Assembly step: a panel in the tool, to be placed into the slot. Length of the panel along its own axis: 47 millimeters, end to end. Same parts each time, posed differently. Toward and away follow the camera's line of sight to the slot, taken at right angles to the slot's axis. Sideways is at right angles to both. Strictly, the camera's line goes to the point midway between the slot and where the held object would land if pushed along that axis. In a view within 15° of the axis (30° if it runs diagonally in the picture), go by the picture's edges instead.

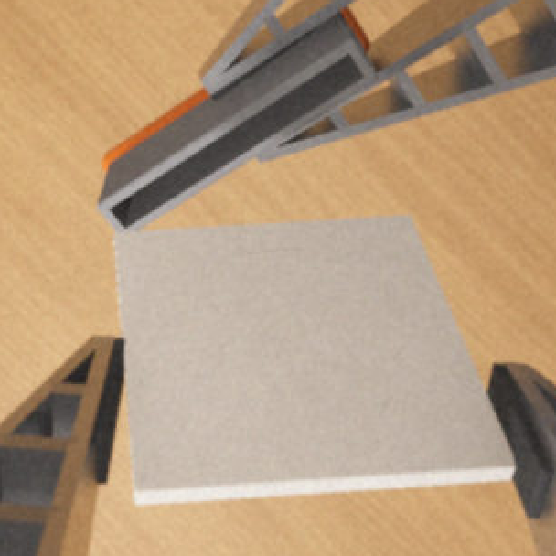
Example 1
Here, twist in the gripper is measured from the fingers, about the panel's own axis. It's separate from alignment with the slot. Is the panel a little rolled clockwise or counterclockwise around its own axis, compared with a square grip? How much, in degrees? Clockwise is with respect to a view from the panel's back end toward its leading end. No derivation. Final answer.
0 degrees
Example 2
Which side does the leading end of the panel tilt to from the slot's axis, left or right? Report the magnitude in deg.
left, 7 degrees
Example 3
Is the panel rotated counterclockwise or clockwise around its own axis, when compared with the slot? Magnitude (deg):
clockwise, 36 degrees
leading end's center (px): [261, 229]
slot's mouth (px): [230, 146]
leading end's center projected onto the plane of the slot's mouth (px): [258, 192]

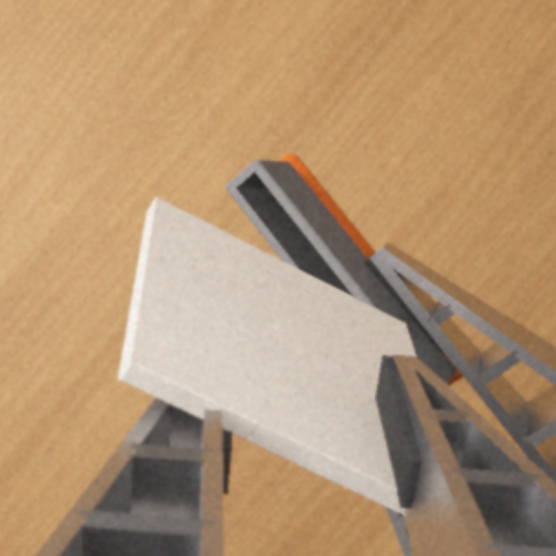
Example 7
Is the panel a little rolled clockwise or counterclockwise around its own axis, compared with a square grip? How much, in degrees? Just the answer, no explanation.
clockwise, 26 degrees
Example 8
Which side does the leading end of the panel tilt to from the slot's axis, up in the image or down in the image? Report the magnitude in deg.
up, 29 degrees
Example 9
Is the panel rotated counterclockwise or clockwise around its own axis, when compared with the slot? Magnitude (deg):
counterclockwise, 16 degrees
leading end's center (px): [278, 268]
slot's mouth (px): [327, 284]
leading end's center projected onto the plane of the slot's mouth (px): [308, 260]

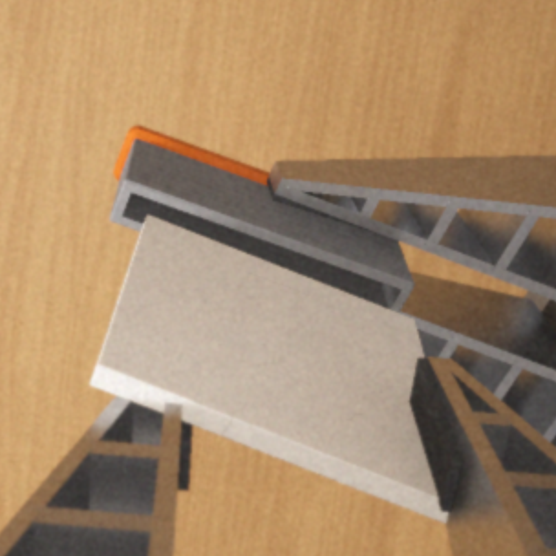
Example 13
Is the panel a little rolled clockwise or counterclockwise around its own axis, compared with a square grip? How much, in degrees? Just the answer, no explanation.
clockwise, 19 degrees
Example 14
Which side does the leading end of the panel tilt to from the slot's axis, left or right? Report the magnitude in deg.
right, 3 degrees
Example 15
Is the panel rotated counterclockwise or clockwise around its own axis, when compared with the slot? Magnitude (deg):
0 degrees
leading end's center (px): [277, 274]
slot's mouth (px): [262, 253]
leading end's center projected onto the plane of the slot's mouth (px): [275, 261]

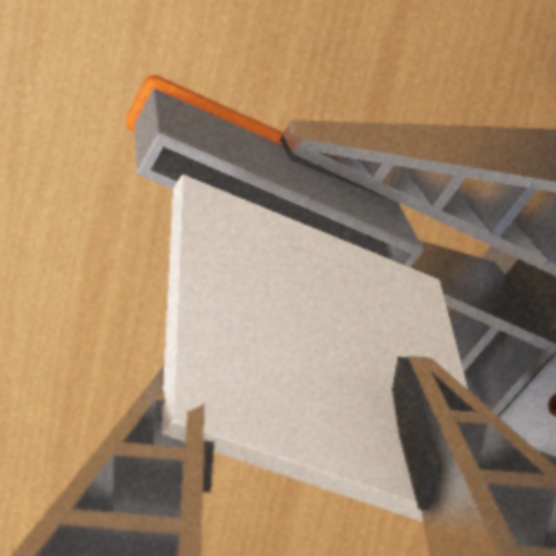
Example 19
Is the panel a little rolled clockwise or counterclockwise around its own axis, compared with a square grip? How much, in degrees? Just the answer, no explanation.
clockwise, 25 degrees
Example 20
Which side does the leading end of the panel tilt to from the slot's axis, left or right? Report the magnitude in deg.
right, 8 degrees
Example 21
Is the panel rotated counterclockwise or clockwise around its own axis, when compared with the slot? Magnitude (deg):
counterclockwise, 1 degree
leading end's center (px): [310, 234]
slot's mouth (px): [284, 213]
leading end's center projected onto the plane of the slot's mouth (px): [298, 203]

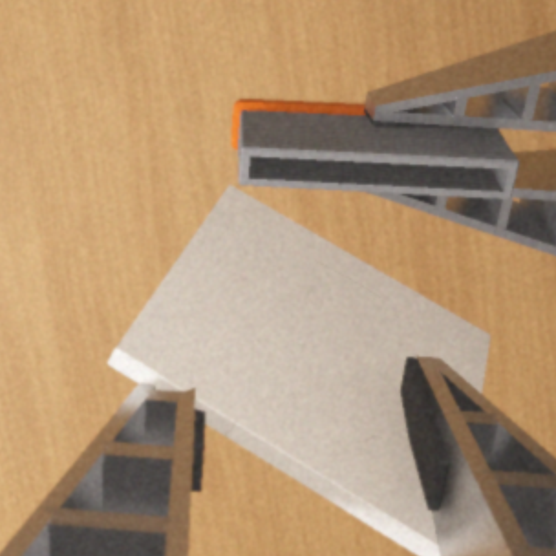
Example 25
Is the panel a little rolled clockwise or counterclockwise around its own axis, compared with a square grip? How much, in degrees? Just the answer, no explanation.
clockwise, 21 degrees
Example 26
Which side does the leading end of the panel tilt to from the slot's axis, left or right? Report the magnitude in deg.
right, 17 degrees
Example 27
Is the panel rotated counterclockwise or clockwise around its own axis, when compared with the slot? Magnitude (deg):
clockwise, 22 degrees
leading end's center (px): [353, 264]
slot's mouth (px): [376, 173]
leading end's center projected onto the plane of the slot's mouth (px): [331, 170]

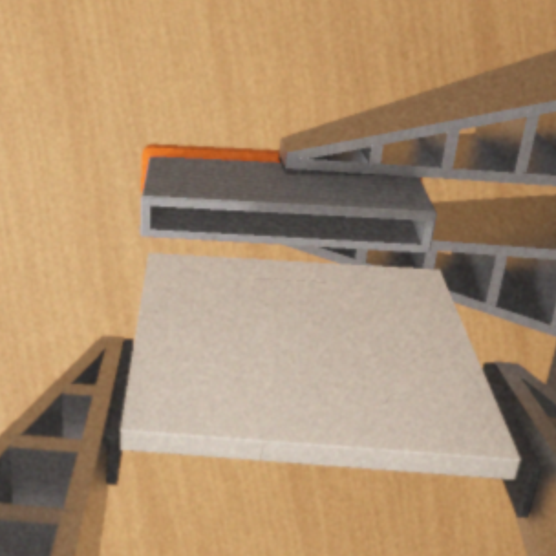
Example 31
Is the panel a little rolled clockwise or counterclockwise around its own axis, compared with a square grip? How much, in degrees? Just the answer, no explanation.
0 degrees
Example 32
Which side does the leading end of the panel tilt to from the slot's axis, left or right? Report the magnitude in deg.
0 degrees
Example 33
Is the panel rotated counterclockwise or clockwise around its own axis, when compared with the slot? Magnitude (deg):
0 degrees
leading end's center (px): [291, 268]
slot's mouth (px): [285, 225]
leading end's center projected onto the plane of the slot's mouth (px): [285, 225]
